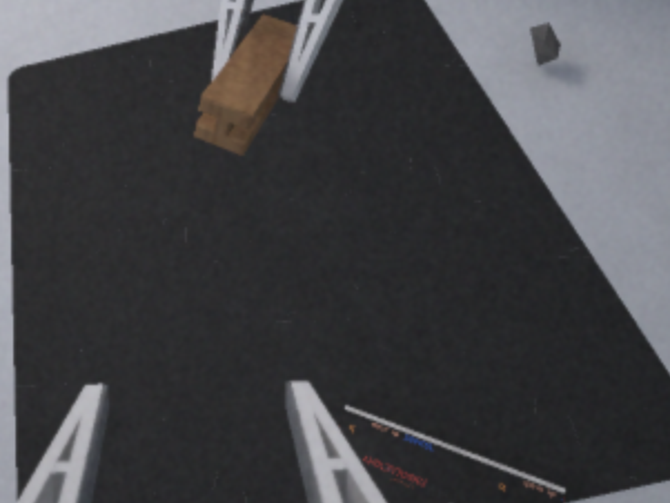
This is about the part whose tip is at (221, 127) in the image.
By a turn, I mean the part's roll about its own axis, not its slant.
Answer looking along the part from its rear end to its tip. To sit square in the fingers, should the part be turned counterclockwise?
No
